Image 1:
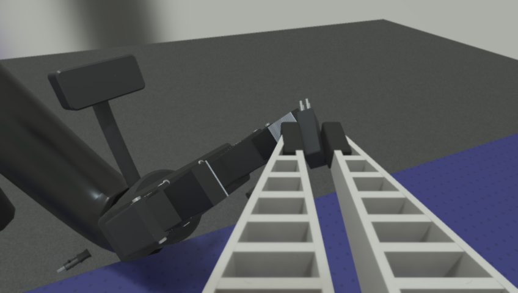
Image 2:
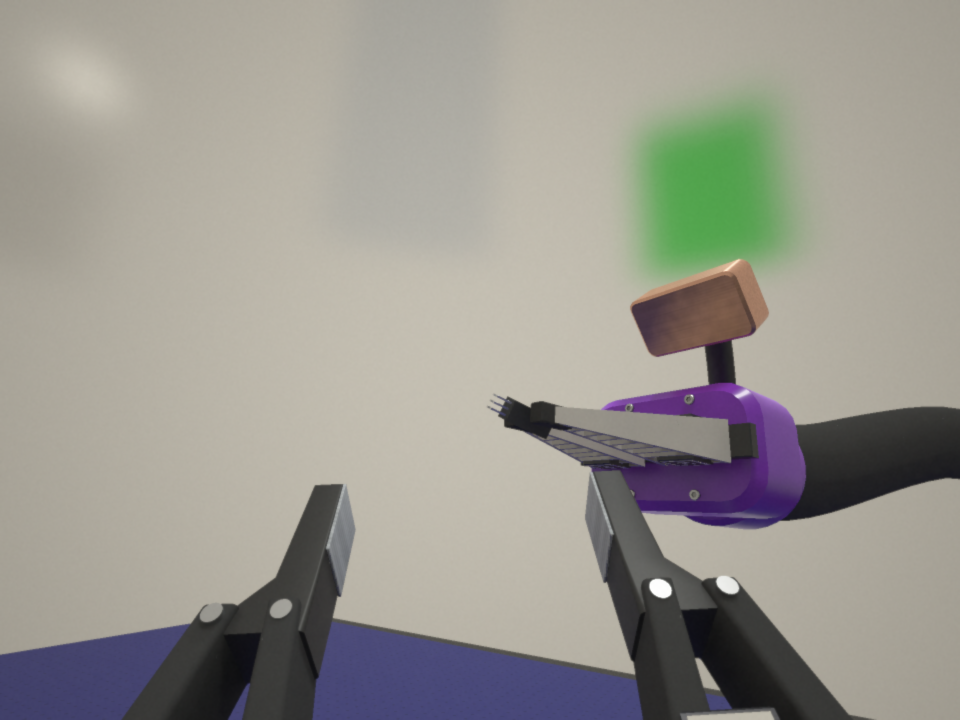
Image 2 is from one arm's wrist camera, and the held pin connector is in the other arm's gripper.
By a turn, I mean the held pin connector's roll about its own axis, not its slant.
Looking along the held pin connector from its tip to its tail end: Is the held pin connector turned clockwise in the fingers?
Yes
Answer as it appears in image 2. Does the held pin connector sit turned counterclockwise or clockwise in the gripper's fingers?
Clockwise
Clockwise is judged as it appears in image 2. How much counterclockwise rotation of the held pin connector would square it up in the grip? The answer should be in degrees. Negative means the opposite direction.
+25
